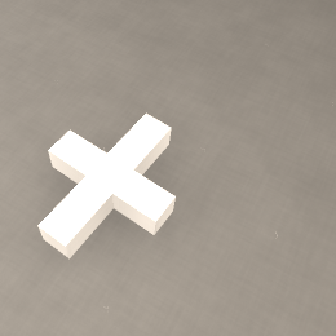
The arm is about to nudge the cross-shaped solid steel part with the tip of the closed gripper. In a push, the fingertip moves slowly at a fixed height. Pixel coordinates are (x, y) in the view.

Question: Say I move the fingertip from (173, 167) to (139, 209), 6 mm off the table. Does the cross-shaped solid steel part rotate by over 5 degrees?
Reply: Yes.
